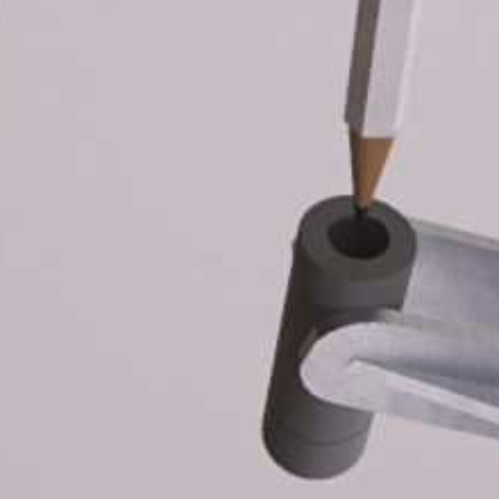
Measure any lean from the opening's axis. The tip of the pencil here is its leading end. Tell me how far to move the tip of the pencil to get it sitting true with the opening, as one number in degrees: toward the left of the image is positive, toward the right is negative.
3°

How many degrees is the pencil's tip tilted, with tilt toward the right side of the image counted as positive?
3°

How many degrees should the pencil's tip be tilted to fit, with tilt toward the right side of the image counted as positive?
-3°
